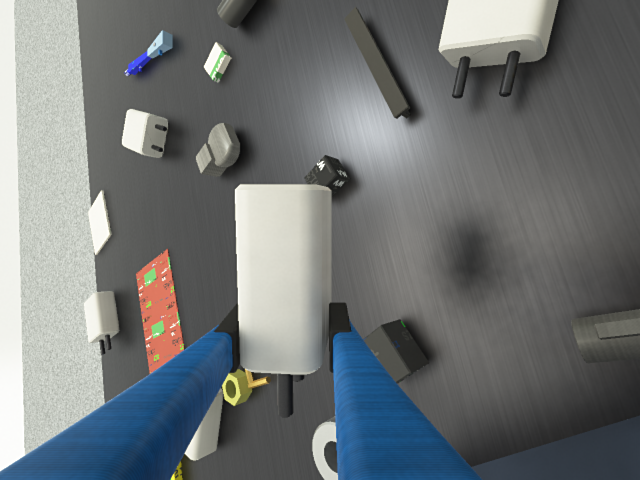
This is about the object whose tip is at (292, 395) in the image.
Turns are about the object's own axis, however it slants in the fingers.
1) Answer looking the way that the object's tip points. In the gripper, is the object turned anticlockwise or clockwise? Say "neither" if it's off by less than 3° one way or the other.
Clockwise

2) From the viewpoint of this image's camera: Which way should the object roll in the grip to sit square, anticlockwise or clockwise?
Anticlockwise

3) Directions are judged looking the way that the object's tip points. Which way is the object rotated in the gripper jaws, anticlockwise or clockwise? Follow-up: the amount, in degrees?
Clockwise, 6°

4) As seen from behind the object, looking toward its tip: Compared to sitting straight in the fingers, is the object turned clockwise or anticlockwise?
Clockwise
